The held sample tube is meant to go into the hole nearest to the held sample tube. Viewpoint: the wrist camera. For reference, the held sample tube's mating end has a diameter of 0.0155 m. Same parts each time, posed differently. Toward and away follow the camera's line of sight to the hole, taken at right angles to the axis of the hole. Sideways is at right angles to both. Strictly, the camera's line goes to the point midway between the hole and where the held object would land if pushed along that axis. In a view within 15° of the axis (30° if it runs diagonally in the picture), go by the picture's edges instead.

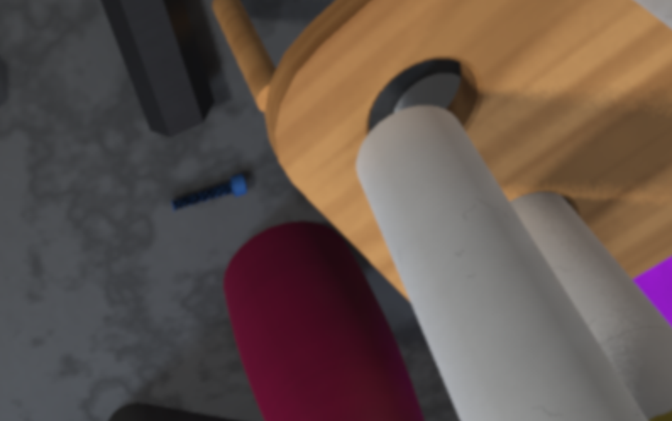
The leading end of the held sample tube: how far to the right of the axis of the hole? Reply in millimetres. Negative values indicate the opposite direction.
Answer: -4.8
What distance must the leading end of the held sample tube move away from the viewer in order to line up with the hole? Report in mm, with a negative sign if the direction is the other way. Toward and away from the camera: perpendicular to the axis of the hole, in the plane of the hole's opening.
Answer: -0.8

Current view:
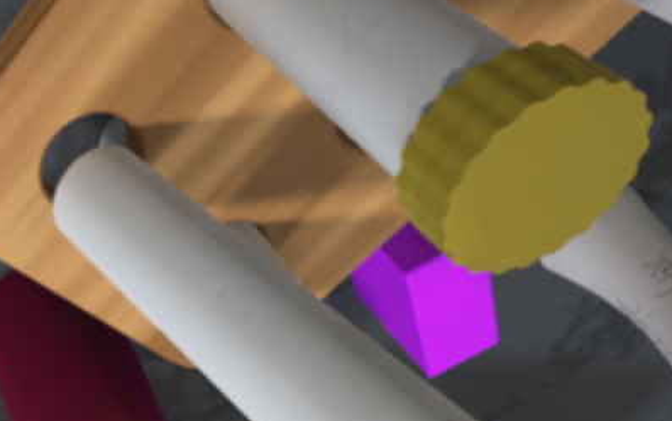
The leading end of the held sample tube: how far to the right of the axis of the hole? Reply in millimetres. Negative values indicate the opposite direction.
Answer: -1.8
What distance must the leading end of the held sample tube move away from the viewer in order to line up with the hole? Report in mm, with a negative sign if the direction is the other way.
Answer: -1.3

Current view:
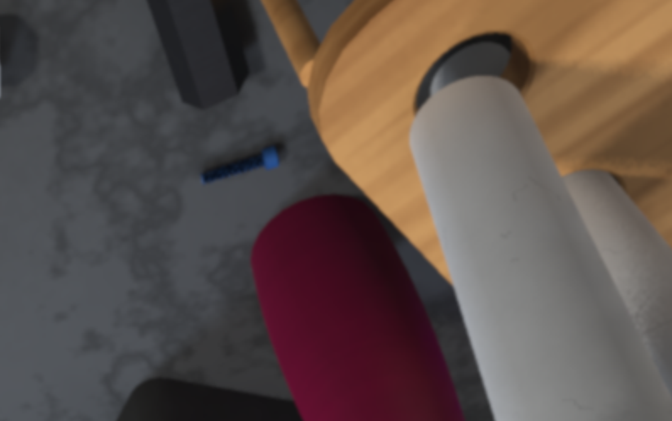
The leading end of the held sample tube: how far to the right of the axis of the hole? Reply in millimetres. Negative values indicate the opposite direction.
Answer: -3.5
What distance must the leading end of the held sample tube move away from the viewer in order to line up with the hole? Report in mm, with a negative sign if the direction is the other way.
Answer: -0.7

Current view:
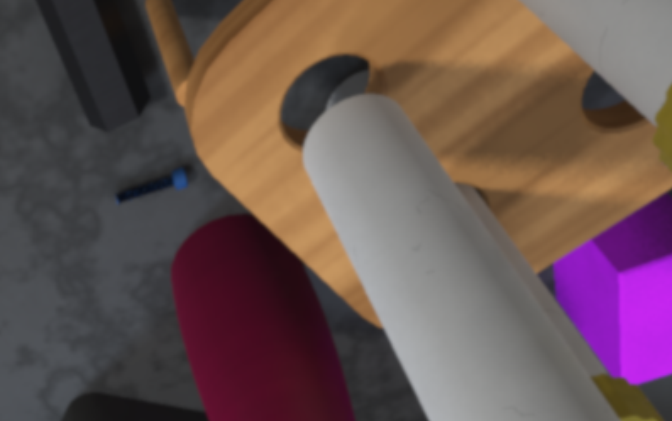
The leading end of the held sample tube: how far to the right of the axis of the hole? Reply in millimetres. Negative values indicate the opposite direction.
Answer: 0.0
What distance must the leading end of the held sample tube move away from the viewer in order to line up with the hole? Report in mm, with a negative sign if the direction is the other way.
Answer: 0.0

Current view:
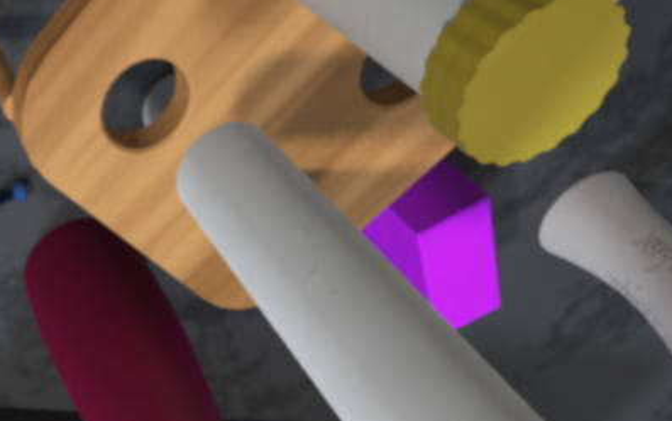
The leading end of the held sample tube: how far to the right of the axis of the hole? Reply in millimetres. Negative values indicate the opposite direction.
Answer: 3.2
